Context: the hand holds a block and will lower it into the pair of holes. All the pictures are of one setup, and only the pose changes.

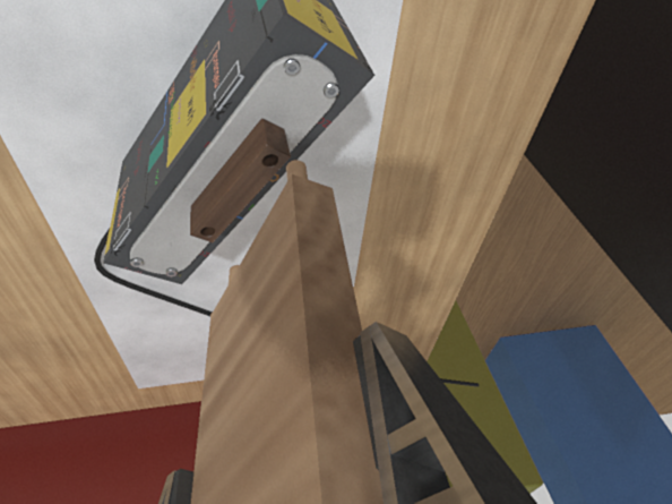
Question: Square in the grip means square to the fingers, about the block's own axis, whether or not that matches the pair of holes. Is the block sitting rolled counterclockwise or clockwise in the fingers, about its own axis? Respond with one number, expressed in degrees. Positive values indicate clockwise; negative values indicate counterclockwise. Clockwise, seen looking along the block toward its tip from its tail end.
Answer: -11.7
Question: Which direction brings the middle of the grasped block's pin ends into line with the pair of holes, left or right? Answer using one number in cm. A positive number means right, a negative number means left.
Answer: -0.76
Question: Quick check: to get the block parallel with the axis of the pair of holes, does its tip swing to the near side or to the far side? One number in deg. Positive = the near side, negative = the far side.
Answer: 6.6
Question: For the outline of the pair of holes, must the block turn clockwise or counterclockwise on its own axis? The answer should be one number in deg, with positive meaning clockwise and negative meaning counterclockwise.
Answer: 11.7
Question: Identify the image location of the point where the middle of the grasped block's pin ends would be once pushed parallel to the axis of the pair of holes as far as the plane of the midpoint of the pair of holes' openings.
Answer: (254, 151)

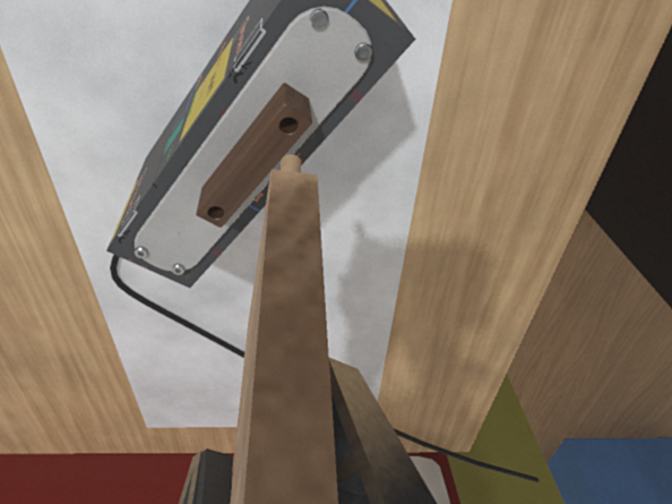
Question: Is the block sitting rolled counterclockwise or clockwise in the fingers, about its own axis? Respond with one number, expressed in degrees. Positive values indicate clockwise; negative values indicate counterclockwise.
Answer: -28.1
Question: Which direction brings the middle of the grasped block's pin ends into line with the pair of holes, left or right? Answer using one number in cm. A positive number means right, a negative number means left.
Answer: -0.94
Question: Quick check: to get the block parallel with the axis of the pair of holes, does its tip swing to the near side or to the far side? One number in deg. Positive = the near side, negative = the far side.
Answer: 0.1
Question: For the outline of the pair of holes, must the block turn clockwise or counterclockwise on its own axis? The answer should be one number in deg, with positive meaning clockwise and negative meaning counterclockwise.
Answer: 28.1
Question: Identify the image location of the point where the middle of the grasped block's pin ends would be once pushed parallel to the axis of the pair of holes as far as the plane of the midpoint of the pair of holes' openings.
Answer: (279, 176)

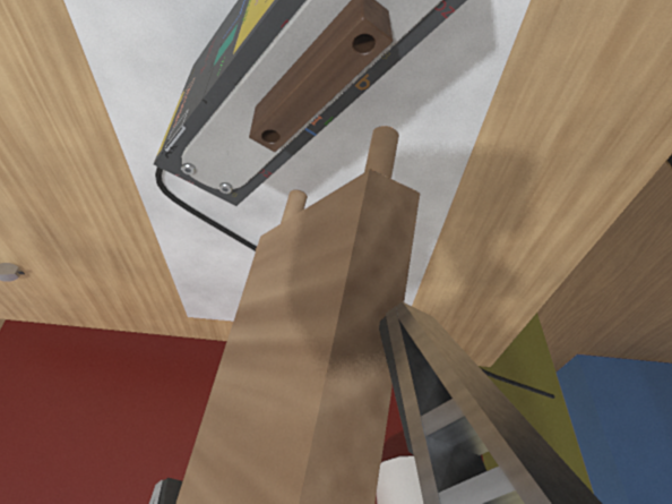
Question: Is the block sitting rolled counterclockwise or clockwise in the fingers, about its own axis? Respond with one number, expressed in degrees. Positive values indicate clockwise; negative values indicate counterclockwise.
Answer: -9.9
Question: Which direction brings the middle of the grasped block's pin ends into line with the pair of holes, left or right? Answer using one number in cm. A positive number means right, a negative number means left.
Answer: -0.67
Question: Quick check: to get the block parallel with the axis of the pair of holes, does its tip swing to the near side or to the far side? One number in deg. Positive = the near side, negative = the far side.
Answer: -14.8
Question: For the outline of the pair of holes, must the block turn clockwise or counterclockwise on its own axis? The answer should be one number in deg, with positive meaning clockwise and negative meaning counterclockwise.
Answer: 9.8
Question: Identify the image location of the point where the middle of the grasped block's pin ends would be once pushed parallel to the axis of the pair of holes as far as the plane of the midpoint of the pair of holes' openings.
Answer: (336, 94)

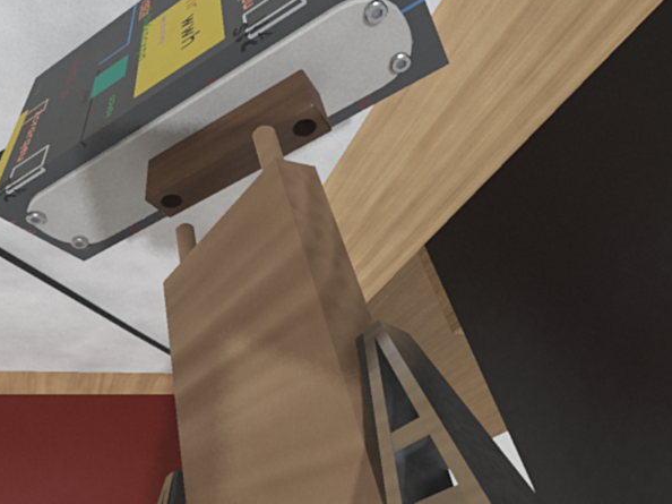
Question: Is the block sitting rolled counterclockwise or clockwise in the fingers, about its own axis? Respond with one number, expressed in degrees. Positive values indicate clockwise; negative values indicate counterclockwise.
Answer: -5.4
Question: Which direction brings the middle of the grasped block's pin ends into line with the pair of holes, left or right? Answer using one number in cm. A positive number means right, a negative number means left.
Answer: 0.43
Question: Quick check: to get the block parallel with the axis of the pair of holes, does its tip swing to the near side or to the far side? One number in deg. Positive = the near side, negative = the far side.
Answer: -9.2
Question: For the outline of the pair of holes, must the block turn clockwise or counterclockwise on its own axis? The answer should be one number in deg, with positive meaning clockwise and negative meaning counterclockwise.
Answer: 26.3
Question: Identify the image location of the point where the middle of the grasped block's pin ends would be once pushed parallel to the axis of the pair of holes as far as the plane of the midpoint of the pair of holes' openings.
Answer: (218, 172)

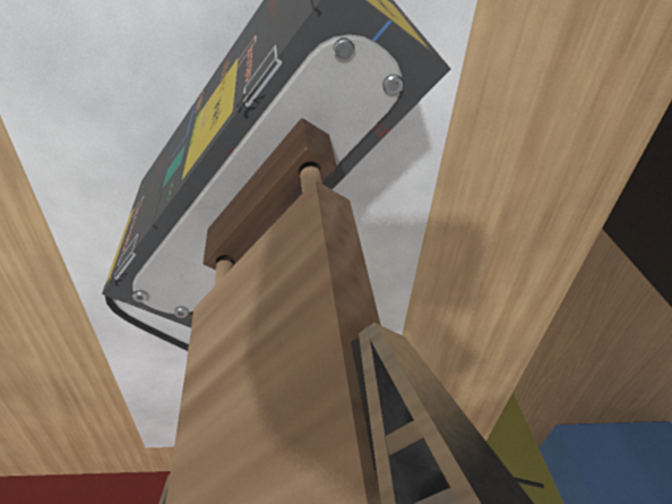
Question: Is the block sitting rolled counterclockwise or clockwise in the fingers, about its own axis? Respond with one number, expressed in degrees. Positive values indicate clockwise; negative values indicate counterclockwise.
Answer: 0.0
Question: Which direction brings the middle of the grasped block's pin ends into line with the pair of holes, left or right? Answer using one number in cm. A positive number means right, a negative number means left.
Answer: 0.00
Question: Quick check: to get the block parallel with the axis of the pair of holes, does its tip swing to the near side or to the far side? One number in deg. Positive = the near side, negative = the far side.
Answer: 0.0
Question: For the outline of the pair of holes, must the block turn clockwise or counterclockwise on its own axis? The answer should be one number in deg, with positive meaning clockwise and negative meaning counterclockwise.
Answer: 0.0
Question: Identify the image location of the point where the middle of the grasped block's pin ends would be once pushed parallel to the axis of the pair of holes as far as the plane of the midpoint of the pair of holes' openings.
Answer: (264, 219)
